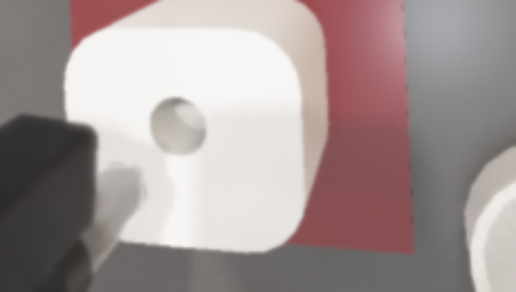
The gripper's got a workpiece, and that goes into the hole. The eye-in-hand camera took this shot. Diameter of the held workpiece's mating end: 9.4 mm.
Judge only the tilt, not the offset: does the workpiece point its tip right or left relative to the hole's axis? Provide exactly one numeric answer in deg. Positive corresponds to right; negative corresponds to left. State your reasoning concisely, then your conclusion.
Tip at x=136, y=171
10 mm back along its center line: x=114, y=195
If it were straight, that would be at x=114, y=195
The difference has a component of 0.0 px right
At about 6.21 px/mm, that's 0.0 / 6.21 = 0.0 mm
Its rear end leans asin(0.0 / 10) = 0° that way
Final answer: 0

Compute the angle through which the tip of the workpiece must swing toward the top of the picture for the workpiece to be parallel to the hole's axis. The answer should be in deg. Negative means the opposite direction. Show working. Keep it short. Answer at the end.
Tip at x=136, y=171
10 mm back along its center line: x=114, y=195
If it were straight, that would be at x=114, y=195
The difference has a component of 0.0 px toward the bottom of the picture
At about 6.48 px/mm, that's 0.0 / 6.48 = 0.0 mm
Its rear end leans asin(0.0 / 10) = 0° that way
Final answer: 0
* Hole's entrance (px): x=177, y=126
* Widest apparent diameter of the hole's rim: 62 px
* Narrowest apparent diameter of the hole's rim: 56 px
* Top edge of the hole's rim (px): x=177, y=96
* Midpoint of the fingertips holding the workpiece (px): x=49, y=264
